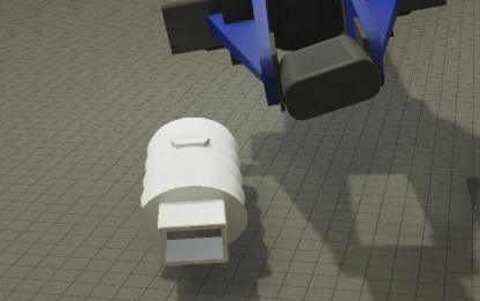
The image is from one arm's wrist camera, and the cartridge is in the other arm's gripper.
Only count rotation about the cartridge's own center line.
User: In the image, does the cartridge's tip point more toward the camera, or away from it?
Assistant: toward

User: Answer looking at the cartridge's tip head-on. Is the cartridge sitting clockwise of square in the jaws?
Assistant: no
